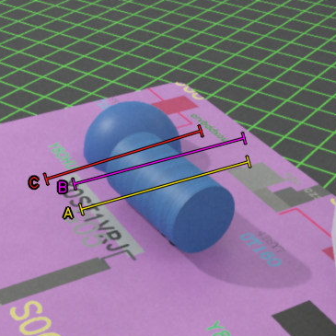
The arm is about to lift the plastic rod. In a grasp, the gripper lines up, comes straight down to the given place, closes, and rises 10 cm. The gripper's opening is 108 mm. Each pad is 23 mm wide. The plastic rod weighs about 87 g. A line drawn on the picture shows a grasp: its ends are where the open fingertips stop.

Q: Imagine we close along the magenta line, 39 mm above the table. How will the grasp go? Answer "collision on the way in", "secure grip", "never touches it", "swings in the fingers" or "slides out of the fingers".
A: slides out of the fingers
